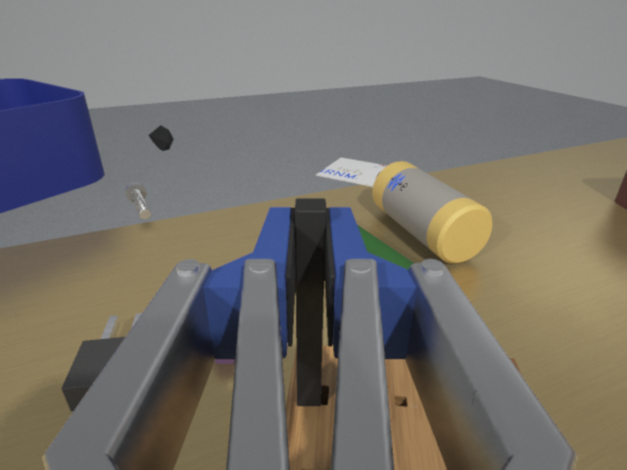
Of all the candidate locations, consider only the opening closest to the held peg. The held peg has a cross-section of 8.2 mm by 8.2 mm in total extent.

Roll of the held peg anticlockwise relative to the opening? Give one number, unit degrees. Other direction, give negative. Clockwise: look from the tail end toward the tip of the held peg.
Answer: 5

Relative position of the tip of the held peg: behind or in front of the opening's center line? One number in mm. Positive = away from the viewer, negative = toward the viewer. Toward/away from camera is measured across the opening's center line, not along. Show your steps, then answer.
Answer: Tip at (308, 396), opening at (316, 394)
Gap along the axis ≈ 0.2 mm
Pushed straight in, it lands at (308, 397)
Its miss has a component of 2.8 px toward the viewer
Scale that way ≈ 2.34 px/mm
Offset = 2.8 / 2.34 = 1.2 mm
Final answer: -1.2

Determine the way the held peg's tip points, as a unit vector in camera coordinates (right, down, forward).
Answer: [-0.01, 0.87, 0.49]

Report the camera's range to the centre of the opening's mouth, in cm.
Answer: 15.9 cm

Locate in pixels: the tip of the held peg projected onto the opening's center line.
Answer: (316, 394)
